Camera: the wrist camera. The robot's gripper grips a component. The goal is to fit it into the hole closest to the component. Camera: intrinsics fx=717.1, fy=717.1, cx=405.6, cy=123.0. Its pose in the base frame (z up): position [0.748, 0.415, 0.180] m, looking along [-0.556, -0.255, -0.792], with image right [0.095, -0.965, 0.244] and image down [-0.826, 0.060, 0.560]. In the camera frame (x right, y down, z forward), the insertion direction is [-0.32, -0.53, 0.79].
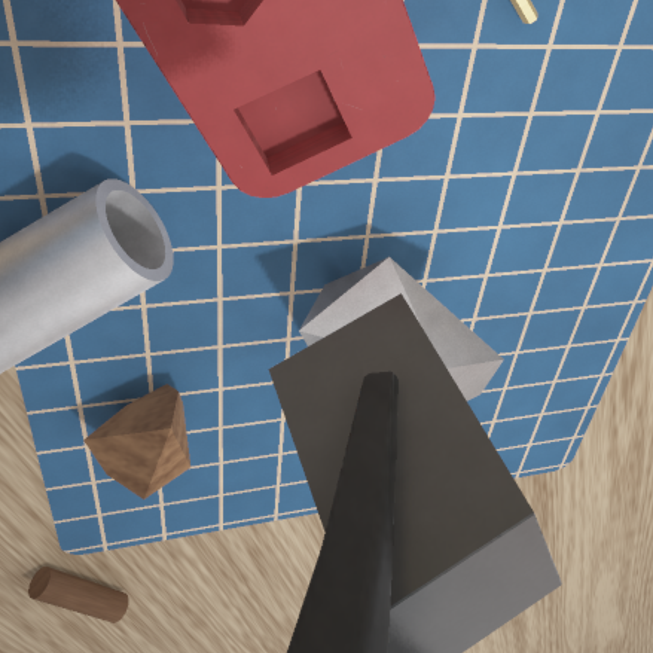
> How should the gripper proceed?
Tilt the component's tail end 6° left, pivoting on its tip. Move the component 4.3 mm right and 7.4 mm away from the camera. Then slide it straight in.

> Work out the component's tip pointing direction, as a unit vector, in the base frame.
[-0.07, 0.17, -0.98]

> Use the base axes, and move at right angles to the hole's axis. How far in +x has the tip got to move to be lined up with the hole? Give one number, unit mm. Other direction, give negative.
-5.9

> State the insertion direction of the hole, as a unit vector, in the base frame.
[-0.03, 0.08, -1.00]

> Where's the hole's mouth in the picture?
(295, 124)

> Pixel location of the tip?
(359, 369)

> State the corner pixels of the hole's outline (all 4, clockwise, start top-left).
(233, 109), (320, 69), (352, 137), (272, 175)

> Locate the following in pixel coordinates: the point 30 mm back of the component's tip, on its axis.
(446, 554)

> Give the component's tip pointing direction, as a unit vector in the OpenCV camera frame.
[-0.41, -0.48, 0.78]

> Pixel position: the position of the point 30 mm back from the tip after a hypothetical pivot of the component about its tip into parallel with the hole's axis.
(425, 567)

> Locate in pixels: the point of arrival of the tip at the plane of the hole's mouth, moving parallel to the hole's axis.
(270, 106)
